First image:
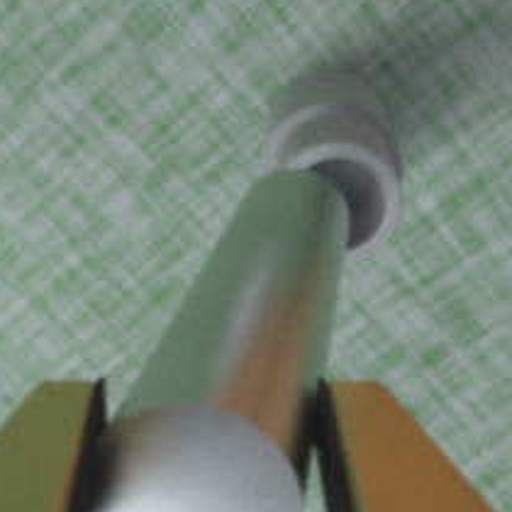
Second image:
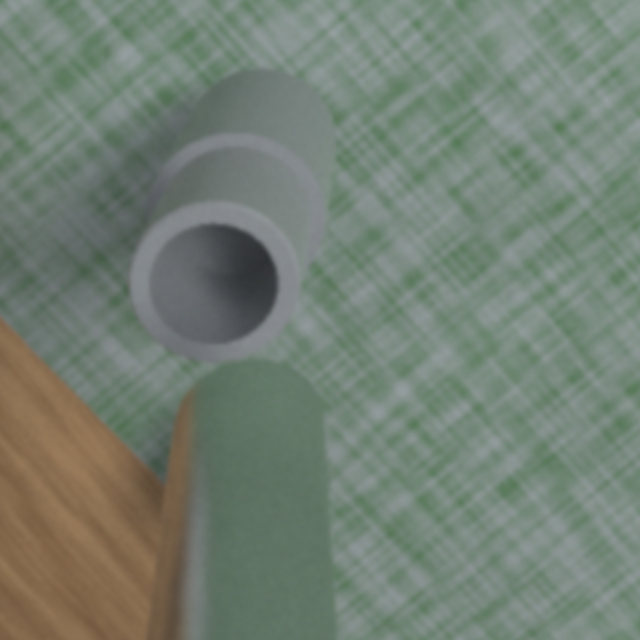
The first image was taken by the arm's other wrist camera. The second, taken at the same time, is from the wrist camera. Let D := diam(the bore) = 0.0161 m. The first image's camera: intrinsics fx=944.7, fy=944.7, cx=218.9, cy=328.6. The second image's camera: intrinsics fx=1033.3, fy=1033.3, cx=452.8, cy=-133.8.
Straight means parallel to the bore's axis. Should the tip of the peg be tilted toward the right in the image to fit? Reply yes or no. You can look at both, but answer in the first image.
no
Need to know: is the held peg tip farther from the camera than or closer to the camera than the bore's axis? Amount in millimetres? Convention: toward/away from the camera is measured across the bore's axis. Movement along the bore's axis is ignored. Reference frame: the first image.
5 mm closer
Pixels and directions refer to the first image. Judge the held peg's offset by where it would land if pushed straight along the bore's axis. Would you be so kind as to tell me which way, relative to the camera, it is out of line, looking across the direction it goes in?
Toward the camera
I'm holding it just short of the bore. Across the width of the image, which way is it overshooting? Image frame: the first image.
To the left.
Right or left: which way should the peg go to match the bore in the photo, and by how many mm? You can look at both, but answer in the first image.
Right, 7 mm
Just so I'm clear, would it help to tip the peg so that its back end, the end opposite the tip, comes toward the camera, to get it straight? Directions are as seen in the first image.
No
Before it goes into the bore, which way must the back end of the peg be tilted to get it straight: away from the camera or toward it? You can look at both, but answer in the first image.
The back end must be tilted 5° away from the camera.
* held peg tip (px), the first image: [293, 222]
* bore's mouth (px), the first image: [336, 206]
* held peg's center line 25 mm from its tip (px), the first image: [272, 281]
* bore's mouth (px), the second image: [214, 284]
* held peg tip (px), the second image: [249, 425]
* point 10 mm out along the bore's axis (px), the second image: [199, 329]
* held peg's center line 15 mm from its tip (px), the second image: [245, 540]
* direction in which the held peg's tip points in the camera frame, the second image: [-0.17, -0.18, 0.97]
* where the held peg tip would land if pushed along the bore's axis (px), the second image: [272, 317]
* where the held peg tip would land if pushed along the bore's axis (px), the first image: [291, 179]
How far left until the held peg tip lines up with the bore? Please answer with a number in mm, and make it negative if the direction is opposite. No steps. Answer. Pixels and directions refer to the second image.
8
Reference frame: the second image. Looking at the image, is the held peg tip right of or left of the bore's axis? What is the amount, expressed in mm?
8 mm right
